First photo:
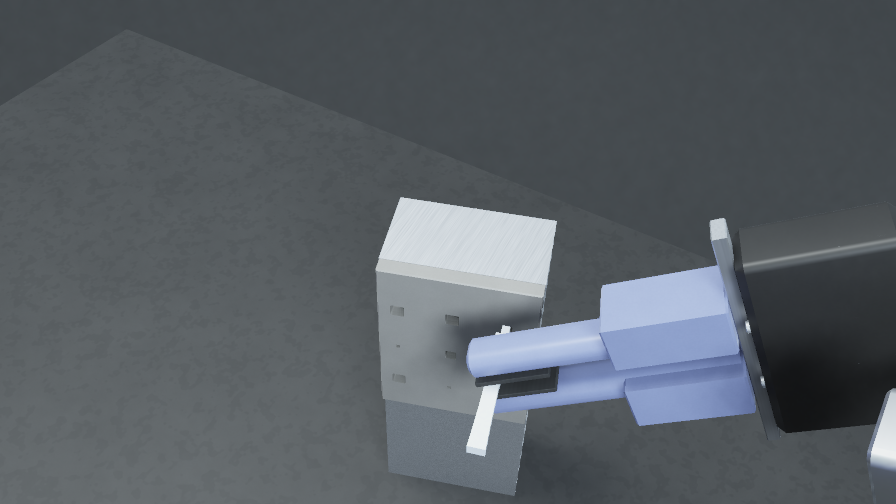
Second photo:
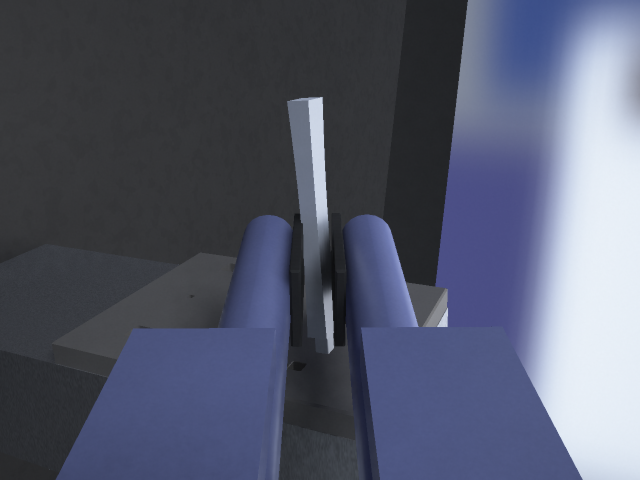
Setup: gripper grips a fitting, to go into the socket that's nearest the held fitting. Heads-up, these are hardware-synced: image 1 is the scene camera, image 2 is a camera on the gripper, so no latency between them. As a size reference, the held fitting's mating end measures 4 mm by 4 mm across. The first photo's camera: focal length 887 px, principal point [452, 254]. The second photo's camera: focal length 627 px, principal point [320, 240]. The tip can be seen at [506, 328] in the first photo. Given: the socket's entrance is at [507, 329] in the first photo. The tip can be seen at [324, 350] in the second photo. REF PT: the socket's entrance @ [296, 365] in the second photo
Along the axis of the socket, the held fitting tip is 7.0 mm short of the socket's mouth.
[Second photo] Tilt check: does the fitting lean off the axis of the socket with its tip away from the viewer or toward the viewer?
toward

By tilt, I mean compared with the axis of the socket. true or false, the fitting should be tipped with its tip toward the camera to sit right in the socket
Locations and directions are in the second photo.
false

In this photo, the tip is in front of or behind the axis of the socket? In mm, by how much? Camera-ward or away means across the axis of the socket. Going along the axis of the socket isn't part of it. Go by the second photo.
3.9 mm in front

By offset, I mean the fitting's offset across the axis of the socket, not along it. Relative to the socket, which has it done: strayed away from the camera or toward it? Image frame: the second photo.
toward

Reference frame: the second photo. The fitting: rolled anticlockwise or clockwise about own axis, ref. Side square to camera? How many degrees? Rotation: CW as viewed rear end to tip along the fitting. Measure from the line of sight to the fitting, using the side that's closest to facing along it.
Can't tell exactly from this view: probably between 50° clockwise and 19° clockwise. I'd look again from closer, or from another side.

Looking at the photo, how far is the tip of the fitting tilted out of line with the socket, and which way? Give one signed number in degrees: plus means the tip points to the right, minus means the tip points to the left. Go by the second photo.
2°

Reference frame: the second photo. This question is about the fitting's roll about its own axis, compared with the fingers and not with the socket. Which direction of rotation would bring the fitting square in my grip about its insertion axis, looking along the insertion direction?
Counterclockwise

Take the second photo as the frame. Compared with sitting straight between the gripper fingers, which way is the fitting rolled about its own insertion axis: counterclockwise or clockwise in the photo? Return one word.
clockwise

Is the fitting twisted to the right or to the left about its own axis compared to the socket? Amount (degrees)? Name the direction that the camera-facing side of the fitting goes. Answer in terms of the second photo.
Unclear from this view: somewhere between 25° left and 6° right. A closer look or another angle would help.
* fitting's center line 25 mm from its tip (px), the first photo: [495, 370]
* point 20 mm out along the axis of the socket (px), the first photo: [501, 360]
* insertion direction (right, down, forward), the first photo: [0.19, -0.69, 0.69]
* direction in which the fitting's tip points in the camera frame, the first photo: [0.23, -0.73, 0.64]
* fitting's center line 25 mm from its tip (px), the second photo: [318, 265]
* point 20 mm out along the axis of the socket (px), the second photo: [293, 302]
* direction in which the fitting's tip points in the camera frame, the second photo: [0.07, 0.95, 0.29]
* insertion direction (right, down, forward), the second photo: [0.03, 0.94, 0.35]
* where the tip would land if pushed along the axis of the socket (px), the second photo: [325, 371]
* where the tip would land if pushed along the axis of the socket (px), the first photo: [508, 317]
